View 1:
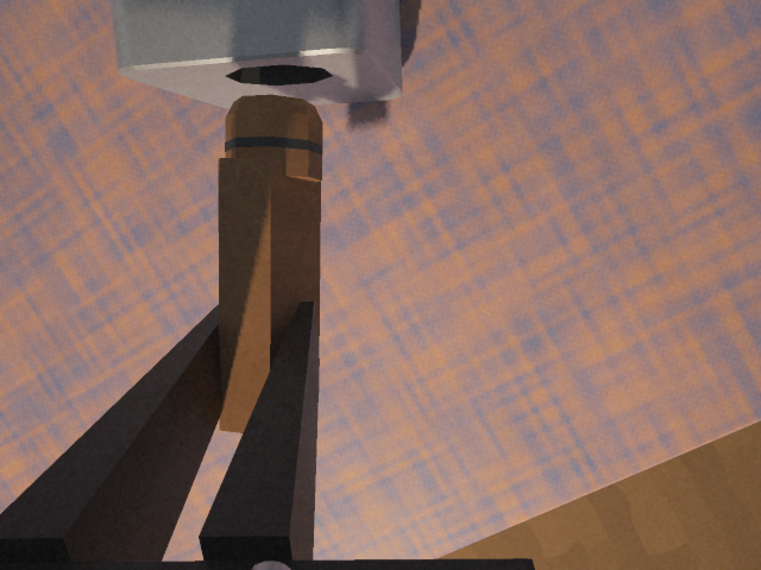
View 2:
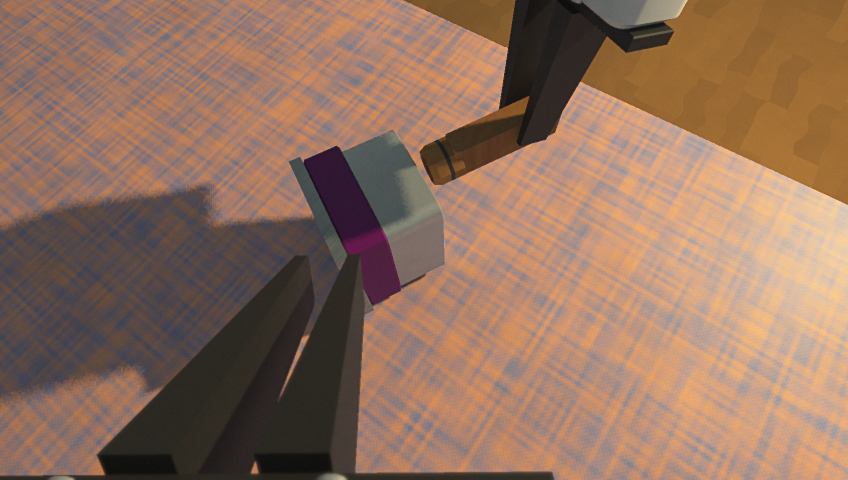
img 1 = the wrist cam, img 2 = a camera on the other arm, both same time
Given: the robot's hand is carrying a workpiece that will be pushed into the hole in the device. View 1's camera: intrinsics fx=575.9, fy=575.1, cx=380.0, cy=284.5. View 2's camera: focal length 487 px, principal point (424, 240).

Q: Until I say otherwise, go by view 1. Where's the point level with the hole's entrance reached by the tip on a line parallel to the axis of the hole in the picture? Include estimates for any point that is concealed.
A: (272, 72)
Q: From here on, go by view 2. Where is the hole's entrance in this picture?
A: (415, 178)
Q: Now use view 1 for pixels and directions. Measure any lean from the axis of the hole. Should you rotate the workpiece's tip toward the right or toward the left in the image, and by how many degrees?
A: Toward the left, 4°
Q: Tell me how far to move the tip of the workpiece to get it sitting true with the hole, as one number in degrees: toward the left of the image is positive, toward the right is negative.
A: 4°
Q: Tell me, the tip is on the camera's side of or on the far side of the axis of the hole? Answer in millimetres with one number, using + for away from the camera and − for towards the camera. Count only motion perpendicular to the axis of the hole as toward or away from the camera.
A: -5
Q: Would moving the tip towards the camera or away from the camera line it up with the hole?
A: away
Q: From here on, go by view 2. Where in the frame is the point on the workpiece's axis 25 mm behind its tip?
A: (471, 147)
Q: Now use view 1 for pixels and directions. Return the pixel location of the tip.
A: (274, 104)
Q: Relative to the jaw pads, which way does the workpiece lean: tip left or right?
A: right
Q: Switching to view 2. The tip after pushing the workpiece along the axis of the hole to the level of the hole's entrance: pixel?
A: (414, 173)
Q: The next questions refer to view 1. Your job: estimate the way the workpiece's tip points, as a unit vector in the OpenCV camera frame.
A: [0.02, -1.00, -0.09]
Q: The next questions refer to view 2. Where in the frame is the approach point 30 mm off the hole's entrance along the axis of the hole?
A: (466, 155)
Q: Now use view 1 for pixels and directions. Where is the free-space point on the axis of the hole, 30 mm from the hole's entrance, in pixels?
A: (289, 206)
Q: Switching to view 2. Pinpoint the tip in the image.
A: (426, 168)
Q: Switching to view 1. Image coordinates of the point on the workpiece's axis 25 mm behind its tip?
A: (274, 215)
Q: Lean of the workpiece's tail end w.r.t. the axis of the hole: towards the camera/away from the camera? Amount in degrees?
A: 4° towards
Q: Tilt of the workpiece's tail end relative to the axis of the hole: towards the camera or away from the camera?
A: towards
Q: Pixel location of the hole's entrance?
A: (280, 76)
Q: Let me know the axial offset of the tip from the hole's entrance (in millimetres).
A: 7
